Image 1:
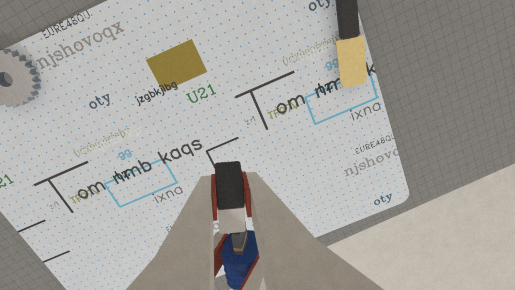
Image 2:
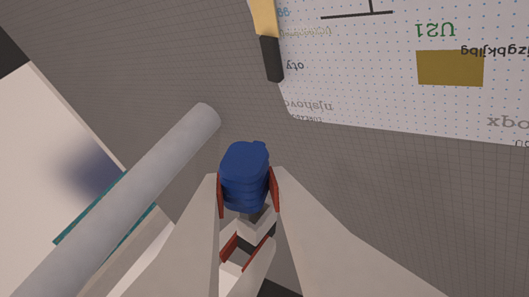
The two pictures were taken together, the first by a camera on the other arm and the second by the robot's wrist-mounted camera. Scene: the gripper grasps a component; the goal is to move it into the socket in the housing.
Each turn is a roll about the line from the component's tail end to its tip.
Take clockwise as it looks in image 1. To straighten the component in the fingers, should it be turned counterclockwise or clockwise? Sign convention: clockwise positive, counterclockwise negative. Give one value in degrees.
+23
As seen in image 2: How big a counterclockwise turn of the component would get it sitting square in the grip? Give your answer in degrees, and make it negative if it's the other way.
+23
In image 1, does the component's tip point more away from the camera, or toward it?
toward
